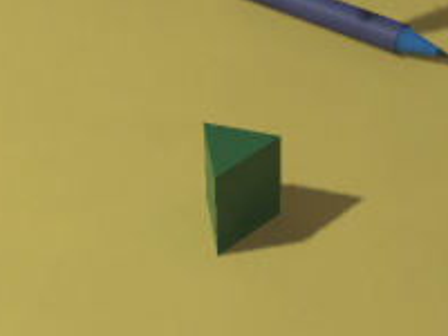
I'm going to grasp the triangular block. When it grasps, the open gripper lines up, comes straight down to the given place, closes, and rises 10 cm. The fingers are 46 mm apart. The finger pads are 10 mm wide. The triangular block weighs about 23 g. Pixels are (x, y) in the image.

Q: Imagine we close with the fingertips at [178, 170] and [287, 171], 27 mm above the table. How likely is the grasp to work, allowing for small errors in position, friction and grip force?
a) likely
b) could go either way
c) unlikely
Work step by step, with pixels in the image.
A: Way in: clear.
The fingers overlap it by 15 mm from their tips.
Width at the pads: 30 mm
Once gripped, the pads press on it about 25° from head-on.
Weight: about 23 g
Center of mass: [233, 184], 4 mm horizontally from the middle of where it's gripped
The pads can hold that.
Answer: a
